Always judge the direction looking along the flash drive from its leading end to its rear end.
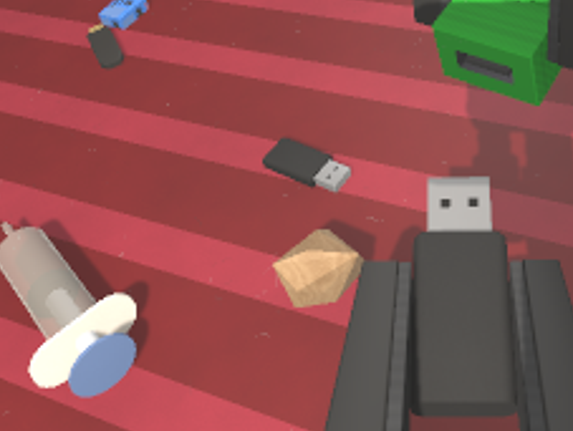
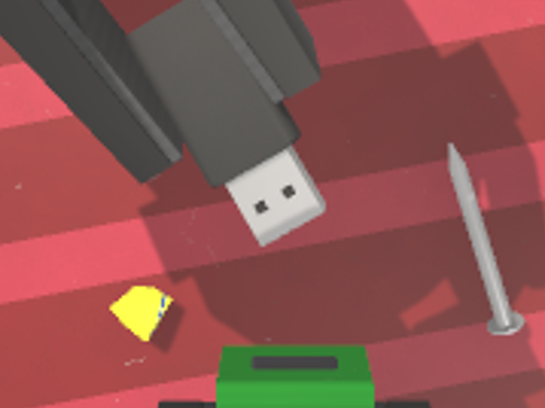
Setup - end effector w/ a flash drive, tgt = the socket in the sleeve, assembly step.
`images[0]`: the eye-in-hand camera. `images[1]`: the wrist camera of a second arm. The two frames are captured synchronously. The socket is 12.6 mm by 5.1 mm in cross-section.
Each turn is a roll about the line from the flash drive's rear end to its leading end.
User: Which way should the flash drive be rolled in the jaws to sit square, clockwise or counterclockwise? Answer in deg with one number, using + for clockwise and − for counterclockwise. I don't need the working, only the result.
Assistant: 0.0
